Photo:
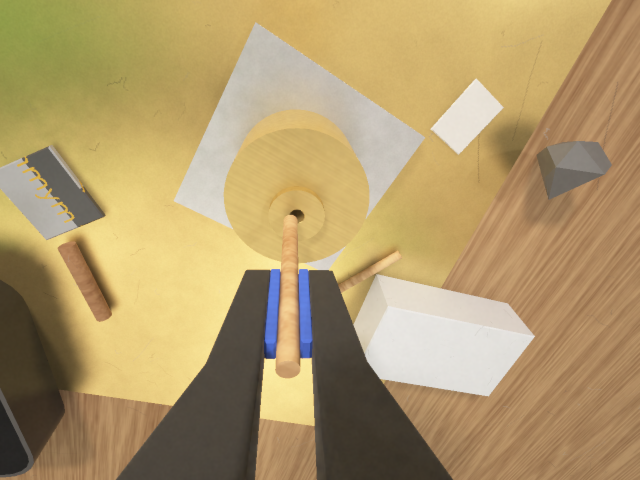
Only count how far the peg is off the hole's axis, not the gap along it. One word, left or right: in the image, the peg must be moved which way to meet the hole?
right

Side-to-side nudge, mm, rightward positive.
2.1 mm
